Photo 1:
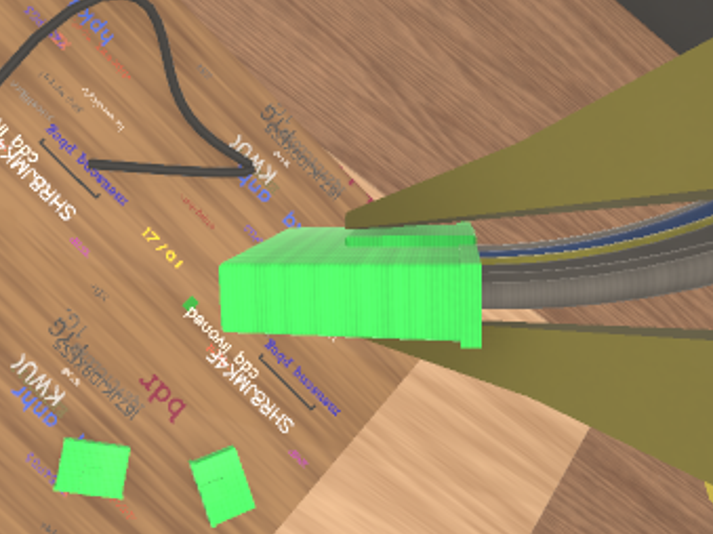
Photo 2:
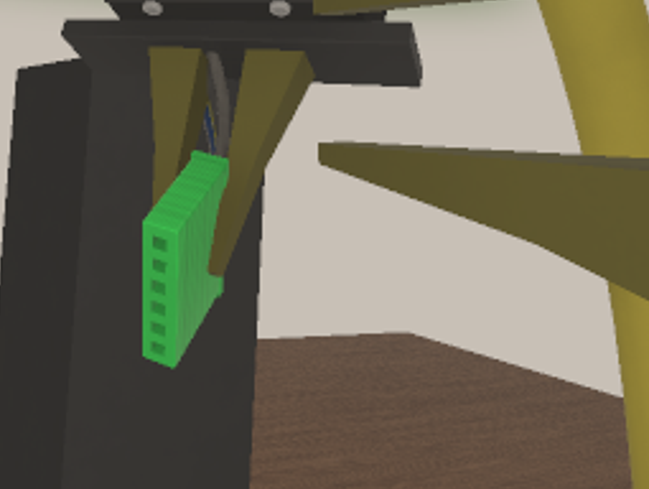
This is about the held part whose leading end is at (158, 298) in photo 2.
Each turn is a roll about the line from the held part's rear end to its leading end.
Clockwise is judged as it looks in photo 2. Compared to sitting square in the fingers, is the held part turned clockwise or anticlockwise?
Clockwise
